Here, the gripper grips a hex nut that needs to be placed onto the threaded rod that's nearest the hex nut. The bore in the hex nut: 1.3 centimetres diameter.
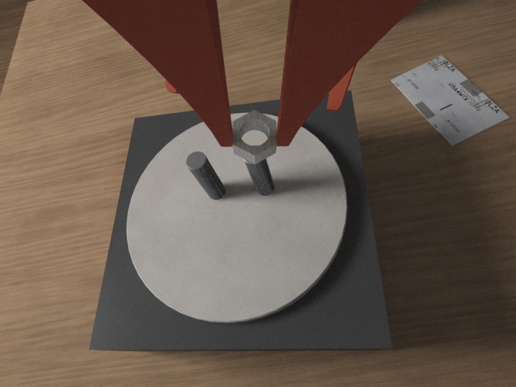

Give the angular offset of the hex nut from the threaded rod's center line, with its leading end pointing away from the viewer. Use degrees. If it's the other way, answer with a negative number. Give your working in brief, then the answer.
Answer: Leading end at (254, 142)
10 mm back along its center line: (254, 132)
If it were straight, that would be at (250, 129)
The difference has a component of 3.7 px toward the viewer
At about 1.83 px/mm, that's 3.7 / 1.83 = 2.0 mm
Its rear end leans asin(2.0 / 10) = 12° that way, so its leading end points away from the viewer
So: 12

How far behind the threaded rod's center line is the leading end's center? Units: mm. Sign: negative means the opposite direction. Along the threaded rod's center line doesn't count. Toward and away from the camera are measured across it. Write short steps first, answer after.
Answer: Leading end at (254, 142), threaded rod at (253, 154)
Gap along the axis ≈ 20.3 mm
Pushed straight on, it lands at (262, 164)
Its miss has a component of 13.0 px toward the viewer
Scale that way ≈ 1.6 px/mm
Offset = 13.0 / 1.6 = 8.1 mm
So: -8.1

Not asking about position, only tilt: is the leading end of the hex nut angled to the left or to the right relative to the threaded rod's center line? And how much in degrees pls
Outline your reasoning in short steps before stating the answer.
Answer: Leading end at (254, 142)
10 mm back along its center line: (254, 132)
If it were straight, that would be at (250, 129)
The difference has a component of 3.1 px to the right
At about 2.29 px/mm, that's 3.1 / 2.29 = 1.4 mm
Its rear end leans asin(1.4 / 10) = 8° that way, so its leading end points to the left
So: left, 8°
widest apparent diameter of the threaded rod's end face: 22 px
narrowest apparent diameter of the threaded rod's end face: 18 px
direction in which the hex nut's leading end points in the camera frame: [-0.01, 0.29, 0.96]
